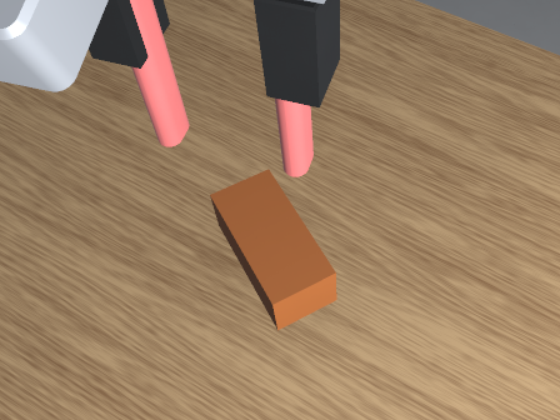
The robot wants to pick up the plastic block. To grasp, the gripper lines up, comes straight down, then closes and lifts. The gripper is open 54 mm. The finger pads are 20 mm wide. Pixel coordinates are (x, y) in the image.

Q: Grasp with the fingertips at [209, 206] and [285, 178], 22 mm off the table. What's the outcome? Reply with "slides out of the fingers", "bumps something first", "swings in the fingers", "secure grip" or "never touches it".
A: secure grip
